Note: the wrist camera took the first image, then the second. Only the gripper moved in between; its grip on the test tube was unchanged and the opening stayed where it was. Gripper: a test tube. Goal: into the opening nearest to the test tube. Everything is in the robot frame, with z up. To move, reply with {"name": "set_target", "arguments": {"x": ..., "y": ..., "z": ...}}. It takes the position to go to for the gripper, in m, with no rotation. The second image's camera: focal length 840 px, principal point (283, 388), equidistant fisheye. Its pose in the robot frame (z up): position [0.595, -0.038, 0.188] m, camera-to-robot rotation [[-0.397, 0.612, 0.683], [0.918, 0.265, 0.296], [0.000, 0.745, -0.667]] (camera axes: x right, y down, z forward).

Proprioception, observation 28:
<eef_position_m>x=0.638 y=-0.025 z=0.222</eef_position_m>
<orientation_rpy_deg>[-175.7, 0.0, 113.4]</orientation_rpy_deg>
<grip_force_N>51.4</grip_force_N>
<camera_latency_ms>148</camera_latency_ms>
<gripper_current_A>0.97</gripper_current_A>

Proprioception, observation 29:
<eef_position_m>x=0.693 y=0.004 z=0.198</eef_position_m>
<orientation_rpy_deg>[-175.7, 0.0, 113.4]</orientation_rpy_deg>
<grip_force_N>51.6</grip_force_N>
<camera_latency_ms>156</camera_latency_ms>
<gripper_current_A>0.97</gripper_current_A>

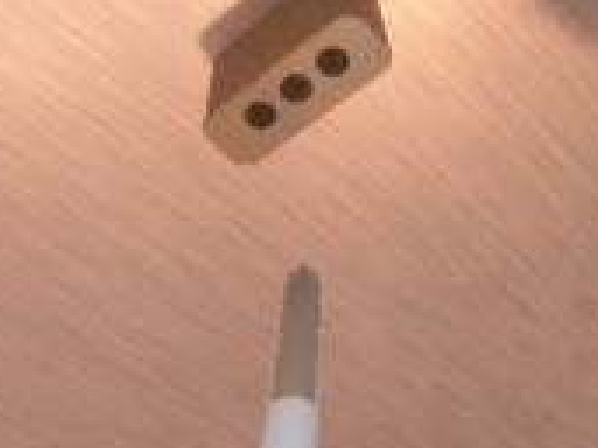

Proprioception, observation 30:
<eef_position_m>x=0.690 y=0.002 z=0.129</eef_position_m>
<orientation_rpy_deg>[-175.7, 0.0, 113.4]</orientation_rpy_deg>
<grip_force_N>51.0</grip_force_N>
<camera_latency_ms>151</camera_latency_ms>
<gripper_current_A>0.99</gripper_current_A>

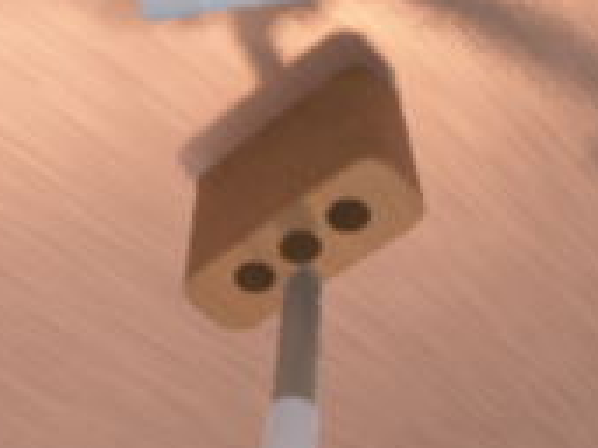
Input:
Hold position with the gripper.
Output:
{"name": "set_target", "arguments": {"x": 0.690, "y": 0.002, "z": 0.129}}
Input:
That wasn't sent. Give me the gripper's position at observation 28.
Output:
x=0.638 y=-0.025 z=0.222
